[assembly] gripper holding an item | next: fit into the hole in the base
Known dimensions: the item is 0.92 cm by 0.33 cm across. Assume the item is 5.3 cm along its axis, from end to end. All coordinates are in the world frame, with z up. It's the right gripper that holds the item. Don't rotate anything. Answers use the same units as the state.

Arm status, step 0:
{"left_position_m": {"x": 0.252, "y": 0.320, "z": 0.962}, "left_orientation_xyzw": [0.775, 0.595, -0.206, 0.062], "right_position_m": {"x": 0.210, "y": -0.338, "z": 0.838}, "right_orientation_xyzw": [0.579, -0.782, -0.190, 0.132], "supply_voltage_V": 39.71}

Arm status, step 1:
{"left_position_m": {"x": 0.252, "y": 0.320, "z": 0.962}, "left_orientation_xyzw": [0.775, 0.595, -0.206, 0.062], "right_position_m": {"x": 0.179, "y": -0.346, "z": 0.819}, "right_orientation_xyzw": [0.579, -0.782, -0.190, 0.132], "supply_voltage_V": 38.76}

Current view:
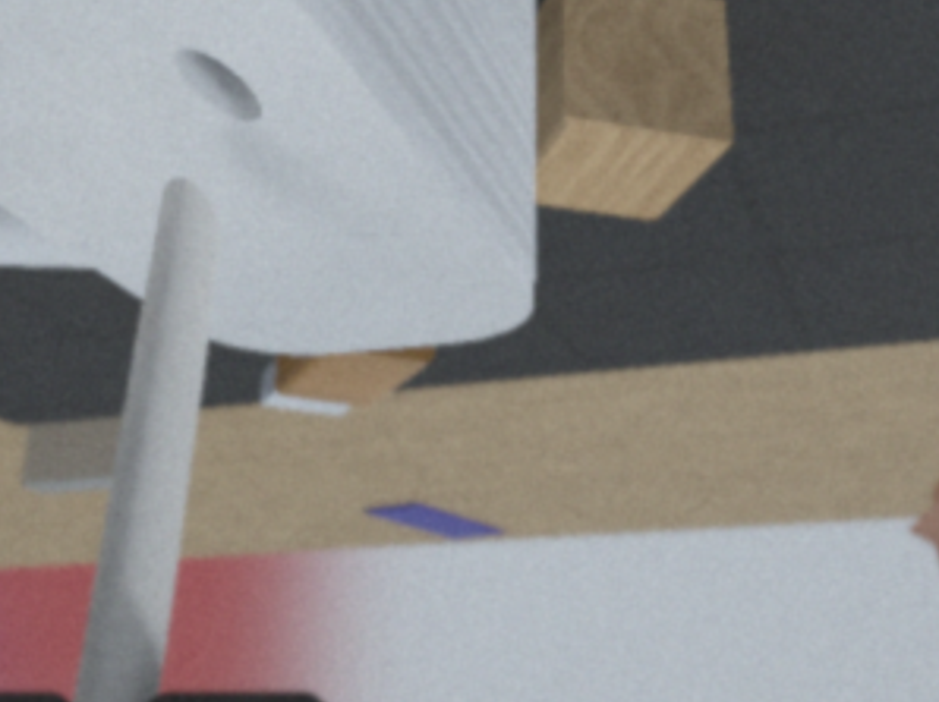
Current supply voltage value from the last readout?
38.76 V

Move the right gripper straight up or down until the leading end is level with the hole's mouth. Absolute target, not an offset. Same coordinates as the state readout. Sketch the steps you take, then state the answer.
Now at {"x": 0.179, "y": -0.346, "z": 0.819}
Move by {"x": 0.000, "y": 0.000, "z": -0.008}
x: 0.179 + 0.000 = 0.179
y: -0.346 + 0.000 = -0.346
z: 0.819 - 0.008 = 0.811
=> {"x": 0.179, "y": -0.346, "z": 0.811}

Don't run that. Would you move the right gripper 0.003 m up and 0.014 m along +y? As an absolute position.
{"x": 0.179, "y": -0.332, "z": 0.822}
